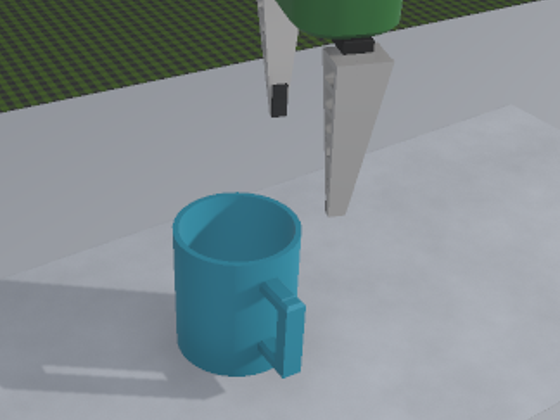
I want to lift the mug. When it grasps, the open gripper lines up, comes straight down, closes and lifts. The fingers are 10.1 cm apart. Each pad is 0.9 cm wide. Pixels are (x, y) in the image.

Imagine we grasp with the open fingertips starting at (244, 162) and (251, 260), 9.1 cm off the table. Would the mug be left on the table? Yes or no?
Yes
